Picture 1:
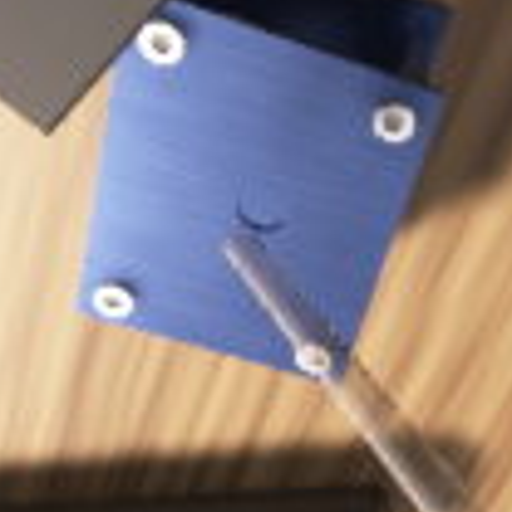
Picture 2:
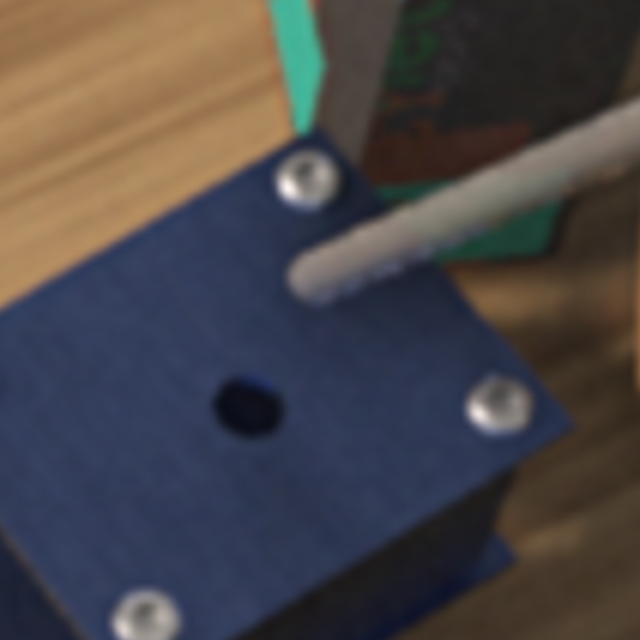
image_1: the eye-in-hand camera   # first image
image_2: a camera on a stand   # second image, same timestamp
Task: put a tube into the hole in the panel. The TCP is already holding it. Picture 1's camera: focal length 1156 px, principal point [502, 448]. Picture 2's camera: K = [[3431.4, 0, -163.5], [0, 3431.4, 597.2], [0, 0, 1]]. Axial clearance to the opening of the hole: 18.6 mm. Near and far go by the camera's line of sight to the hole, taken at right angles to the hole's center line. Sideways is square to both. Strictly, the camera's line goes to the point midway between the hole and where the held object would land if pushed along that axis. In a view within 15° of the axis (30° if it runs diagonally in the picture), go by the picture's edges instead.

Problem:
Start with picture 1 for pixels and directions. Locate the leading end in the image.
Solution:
[242, 246]
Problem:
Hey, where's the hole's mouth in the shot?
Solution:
[261, 209]
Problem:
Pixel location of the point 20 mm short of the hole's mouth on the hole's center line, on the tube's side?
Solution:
[238, 284]
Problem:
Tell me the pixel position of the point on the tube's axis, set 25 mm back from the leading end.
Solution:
[311, 334]
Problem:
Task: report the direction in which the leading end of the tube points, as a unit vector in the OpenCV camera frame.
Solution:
[-0.48, -0.53, 0.70]
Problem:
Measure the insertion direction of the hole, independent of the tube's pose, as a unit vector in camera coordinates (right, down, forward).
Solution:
[0.00, -0.66, 0.75]
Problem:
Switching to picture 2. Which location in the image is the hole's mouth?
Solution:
[249, 407]
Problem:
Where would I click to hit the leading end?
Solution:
[311, 280]
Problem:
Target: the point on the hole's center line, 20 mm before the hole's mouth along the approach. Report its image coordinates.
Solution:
[274, 304]
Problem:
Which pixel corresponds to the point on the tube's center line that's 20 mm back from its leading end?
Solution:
[434, 224]
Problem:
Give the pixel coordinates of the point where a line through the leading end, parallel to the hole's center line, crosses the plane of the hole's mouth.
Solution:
[286, 376]
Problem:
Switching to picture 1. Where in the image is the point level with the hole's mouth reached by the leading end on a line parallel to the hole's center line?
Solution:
[264, 178]
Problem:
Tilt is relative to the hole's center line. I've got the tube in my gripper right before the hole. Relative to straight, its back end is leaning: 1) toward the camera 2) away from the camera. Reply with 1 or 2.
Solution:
1
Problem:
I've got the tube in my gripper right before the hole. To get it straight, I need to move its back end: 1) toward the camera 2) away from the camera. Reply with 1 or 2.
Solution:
2
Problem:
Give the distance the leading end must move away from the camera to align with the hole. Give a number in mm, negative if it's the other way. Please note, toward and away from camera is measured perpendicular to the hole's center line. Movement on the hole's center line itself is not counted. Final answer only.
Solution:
+5
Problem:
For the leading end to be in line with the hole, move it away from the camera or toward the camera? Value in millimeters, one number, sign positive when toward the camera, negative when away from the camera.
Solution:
-5
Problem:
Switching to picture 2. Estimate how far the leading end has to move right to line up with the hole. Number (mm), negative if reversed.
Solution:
-3
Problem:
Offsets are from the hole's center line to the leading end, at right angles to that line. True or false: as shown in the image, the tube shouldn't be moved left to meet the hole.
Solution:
False
